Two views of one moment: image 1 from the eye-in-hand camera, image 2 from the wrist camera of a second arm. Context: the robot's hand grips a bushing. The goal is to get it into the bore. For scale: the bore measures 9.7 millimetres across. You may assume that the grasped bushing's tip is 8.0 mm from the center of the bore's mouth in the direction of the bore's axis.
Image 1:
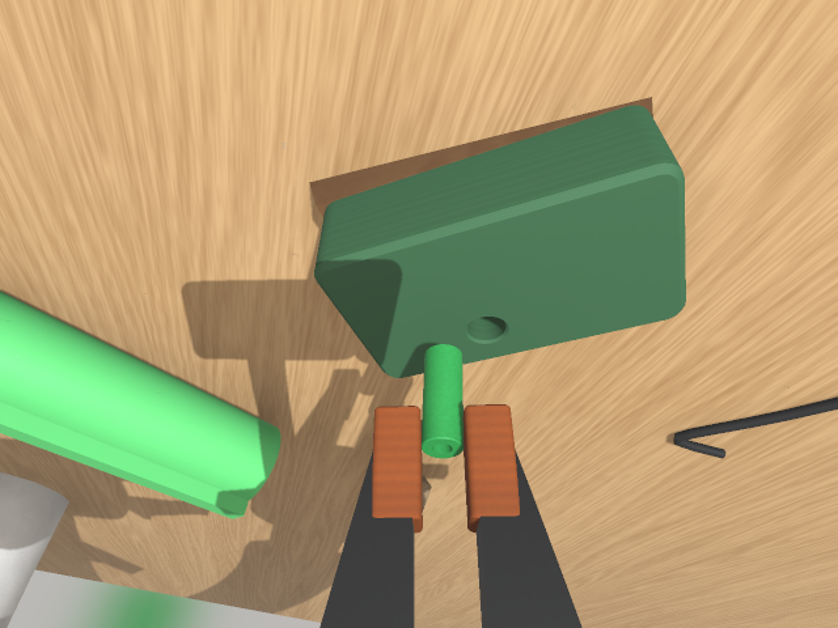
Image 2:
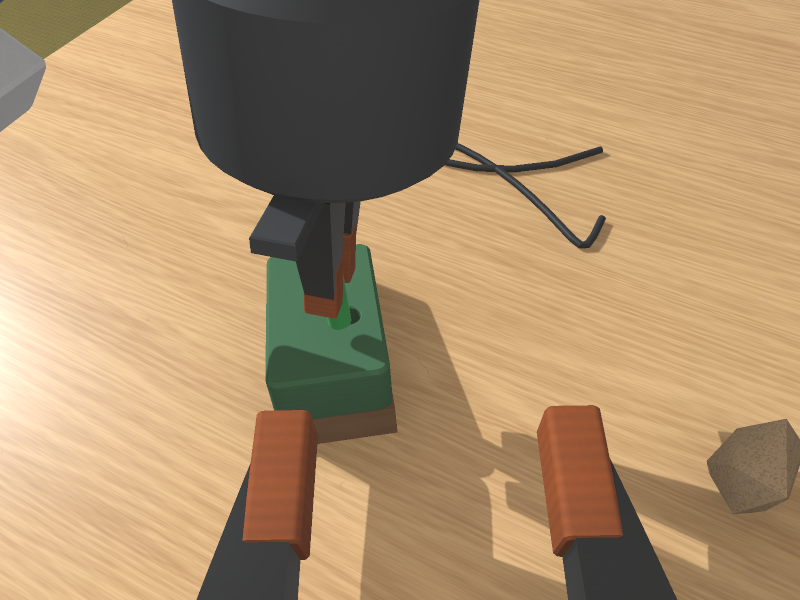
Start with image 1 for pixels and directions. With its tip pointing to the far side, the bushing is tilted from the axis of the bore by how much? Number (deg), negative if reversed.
1
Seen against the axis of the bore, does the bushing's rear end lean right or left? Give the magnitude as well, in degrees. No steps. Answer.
left, 2°
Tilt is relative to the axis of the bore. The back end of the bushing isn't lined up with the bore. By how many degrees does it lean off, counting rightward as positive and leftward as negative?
-2°
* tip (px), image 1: (443, 356)
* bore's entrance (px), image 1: (487, 330)
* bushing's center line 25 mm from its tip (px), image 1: (442, 447)
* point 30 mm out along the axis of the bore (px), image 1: (498, 435)
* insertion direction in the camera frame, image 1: [0.00, -0.75, 0.66]
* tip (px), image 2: (339, 321)
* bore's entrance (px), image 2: (349, 315)
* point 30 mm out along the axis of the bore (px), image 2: (341, 260)
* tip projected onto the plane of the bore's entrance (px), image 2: (341, 334)
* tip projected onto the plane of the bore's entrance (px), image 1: (442, 331)
